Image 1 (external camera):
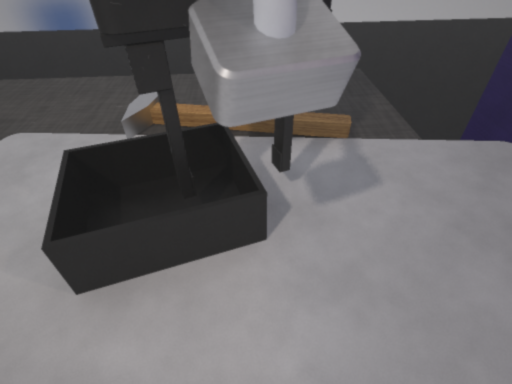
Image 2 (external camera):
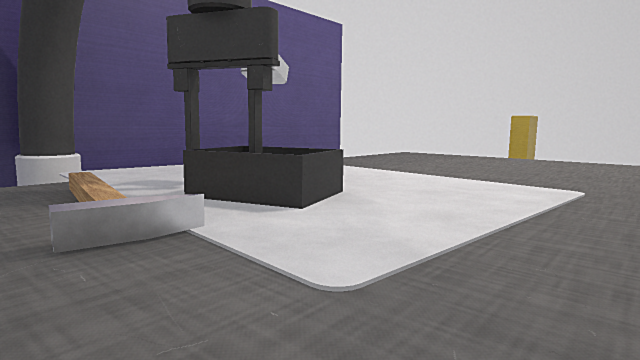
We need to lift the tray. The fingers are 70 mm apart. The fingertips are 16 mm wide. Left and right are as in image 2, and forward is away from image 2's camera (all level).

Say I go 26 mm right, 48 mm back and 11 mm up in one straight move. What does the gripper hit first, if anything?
The tray
